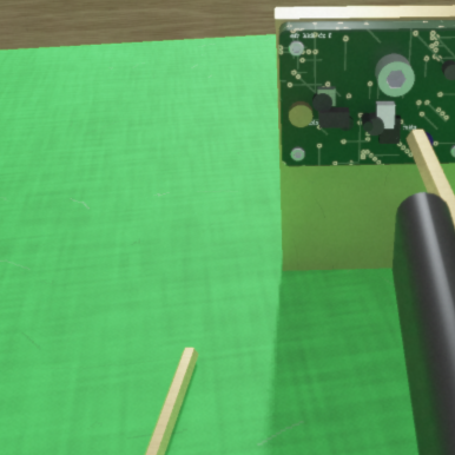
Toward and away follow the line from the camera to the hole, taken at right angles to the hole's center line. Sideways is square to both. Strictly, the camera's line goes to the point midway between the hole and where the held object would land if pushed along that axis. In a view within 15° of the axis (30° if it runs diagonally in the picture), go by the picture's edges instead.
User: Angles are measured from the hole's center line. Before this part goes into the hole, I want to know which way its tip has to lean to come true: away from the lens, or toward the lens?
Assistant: Toward the lens

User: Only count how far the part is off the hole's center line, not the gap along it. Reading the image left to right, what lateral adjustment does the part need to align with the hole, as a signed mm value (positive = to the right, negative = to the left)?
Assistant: +1 mm

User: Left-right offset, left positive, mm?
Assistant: 1 mm

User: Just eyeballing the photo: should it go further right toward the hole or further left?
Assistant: It should go further right.
